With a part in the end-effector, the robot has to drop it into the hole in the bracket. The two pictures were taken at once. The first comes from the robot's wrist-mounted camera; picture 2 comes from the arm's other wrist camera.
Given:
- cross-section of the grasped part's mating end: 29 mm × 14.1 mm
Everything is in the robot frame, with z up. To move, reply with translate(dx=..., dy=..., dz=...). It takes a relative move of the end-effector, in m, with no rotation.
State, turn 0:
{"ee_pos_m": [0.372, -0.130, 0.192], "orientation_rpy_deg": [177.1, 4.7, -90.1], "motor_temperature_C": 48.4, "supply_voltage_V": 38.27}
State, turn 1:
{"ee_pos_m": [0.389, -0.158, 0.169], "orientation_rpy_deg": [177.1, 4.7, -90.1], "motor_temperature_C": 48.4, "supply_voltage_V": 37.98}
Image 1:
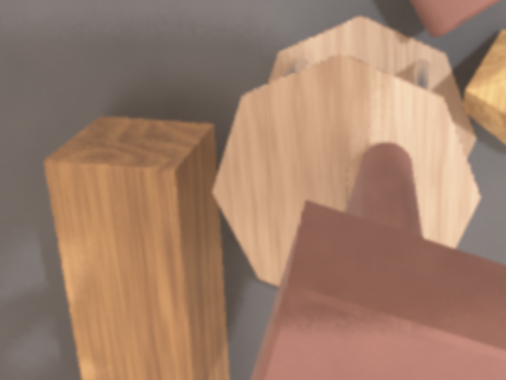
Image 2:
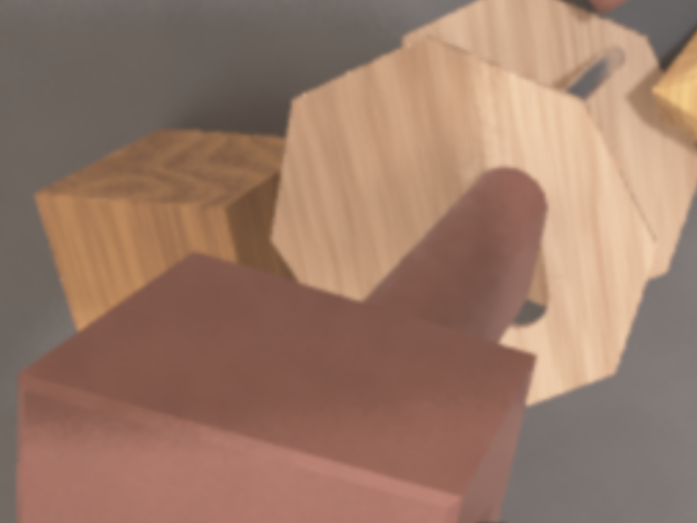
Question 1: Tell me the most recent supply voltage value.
37.98 V

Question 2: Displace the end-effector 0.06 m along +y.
translate(dx=0.000, dy=0.060, dz=0.000)

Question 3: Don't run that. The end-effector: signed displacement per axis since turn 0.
[0.017, -0.028, -0.023]
